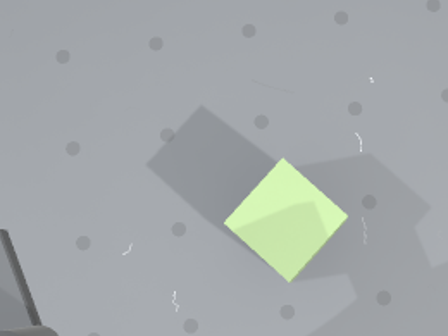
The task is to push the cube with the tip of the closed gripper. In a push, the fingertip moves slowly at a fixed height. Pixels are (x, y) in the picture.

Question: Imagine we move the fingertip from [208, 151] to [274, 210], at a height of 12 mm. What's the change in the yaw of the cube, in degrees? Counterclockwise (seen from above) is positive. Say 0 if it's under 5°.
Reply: 0
